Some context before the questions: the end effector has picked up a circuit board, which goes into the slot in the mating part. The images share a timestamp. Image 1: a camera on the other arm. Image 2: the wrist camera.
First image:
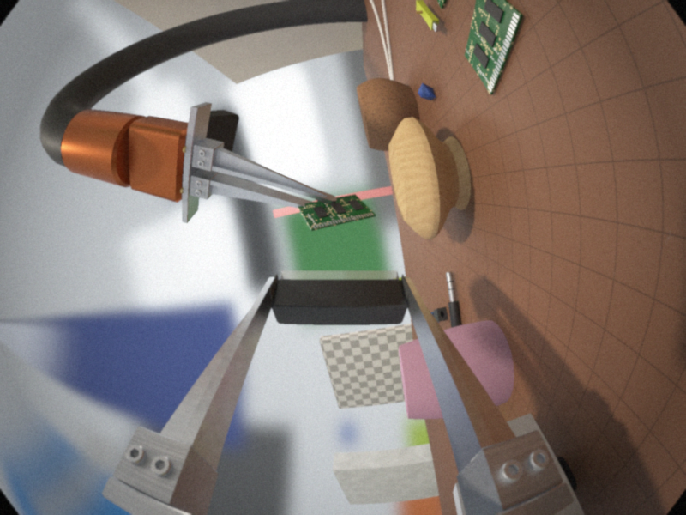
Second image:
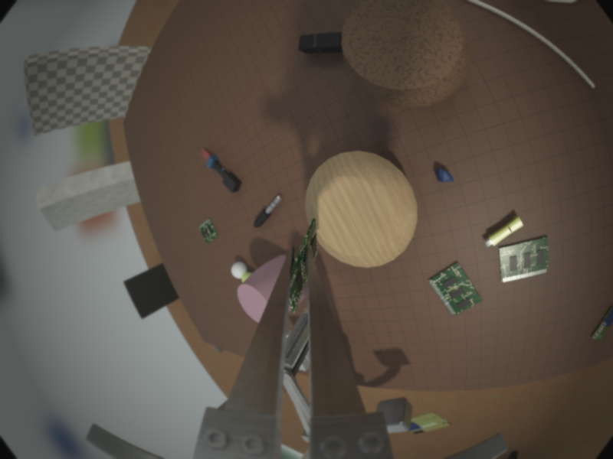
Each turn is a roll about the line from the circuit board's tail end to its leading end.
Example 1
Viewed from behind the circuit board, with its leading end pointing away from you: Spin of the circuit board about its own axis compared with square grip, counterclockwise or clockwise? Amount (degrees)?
Clockwise, 18 deg
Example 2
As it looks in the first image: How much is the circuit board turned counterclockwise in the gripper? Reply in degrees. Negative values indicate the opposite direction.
18
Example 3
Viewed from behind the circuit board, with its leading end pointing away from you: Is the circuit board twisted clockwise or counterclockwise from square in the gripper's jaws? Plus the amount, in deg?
Clockwise, 18 deg
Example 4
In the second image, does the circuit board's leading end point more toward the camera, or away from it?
Away
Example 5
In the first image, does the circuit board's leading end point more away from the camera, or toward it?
Toward
